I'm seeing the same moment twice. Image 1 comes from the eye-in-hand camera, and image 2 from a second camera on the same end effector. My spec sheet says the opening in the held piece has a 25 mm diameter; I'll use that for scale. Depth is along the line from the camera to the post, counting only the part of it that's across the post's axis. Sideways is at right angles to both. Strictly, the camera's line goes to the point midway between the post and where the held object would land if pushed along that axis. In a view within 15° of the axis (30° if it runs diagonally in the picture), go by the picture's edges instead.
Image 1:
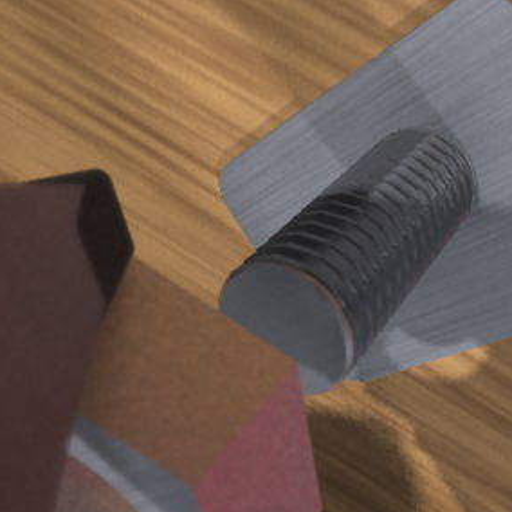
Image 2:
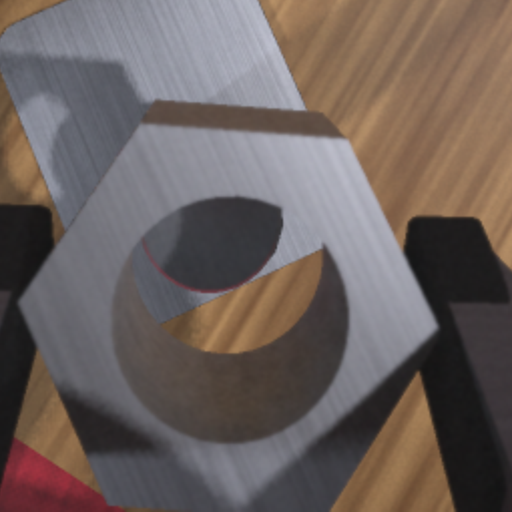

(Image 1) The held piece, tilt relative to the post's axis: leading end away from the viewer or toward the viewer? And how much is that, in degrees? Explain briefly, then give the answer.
If it were straight, the held piece would be seen about 56° from end-on
It's seen about 54° from end-on
Its rear end leans 56 - 54 = 2° toward the viewer, so its leading end points away from the viewer
Answer: Away, 2 degrees
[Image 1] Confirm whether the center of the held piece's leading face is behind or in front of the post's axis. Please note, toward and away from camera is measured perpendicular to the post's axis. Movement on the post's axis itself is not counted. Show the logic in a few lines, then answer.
Image 1: leading end at (177, 412), post at (280, 335)
Image 2: leading end at (227, 254), post at (209, 219)
Let g be the gap along the axis, d the offset away from image 1's camera, and s the offset to the right in image 1
s ≈ -3.1 mm
In image 1 it looks 16.0 mm out along the axis: 0.71 g + 0.7 d + 0.01 s = 16.0
In image 2 it looks 4.0 mm out along the axis: 0.24 g - 0.69 d + 0.68 s = 4.0
Solving: g = 23.3 mm, d = -0.7 mm
Answer: In front
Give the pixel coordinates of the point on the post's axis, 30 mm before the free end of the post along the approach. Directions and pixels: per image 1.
(162, 464)
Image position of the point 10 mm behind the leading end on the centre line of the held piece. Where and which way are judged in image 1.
(129, 462)
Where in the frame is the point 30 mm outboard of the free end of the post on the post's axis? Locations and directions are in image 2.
(204, 283)
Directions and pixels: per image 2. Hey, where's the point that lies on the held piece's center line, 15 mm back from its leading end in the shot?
(229, 298)
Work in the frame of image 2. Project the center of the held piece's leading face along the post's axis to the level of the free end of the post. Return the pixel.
(227, 210)
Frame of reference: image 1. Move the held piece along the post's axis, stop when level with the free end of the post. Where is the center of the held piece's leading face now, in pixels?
(268, 318)
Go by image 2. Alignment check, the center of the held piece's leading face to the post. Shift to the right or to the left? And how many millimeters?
Left, 2.8 mm
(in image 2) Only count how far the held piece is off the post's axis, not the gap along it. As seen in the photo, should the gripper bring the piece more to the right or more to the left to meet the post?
It should bring it more to the left.
